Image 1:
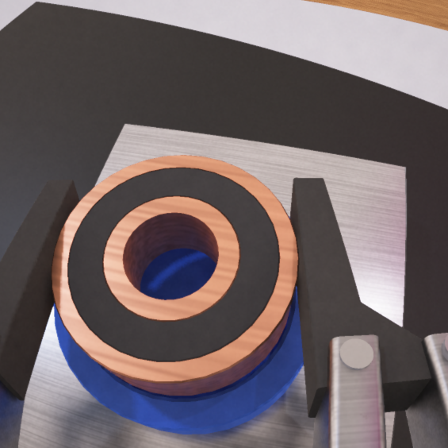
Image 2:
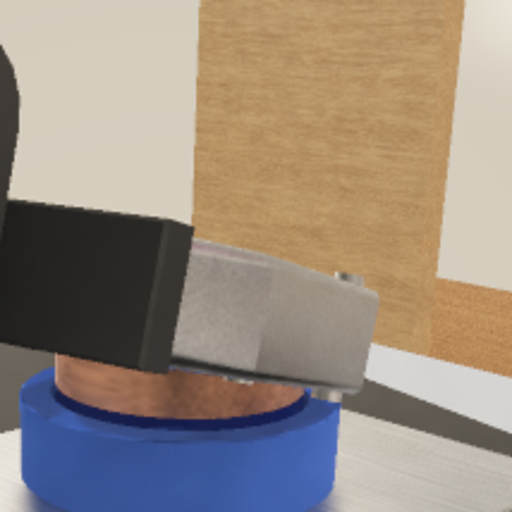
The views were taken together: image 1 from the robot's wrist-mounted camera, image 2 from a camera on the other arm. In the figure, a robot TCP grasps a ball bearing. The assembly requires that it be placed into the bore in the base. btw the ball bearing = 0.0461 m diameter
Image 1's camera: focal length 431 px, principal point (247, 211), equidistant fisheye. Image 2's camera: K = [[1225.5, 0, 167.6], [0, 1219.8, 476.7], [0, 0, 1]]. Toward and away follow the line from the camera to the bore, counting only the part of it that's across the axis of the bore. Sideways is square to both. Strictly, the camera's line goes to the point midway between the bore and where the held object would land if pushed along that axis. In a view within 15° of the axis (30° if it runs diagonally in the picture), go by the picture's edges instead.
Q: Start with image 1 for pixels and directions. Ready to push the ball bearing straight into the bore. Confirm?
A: Yes. It's lined up and straight, so guide it straight in.
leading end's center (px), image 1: (181, 285)
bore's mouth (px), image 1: (182, 288)
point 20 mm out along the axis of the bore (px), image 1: (167, 244)
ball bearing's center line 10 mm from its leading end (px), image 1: (173, 265)
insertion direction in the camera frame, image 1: [0.00, 0.53, 0.85]
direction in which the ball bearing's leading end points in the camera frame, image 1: [0.00, 0.53, 0.85]
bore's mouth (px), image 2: (180, 391)
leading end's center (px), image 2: (180, 381)
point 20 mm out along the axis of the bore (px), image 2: (183, 284)
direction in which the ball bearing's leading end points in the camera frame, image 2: [-0.03, 0.94, 0.34]
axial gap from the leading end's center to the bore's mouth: 2 mm
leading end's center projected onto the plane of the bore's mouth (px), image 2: (180, 391)
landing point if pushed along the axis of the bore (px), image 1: (182, 288)
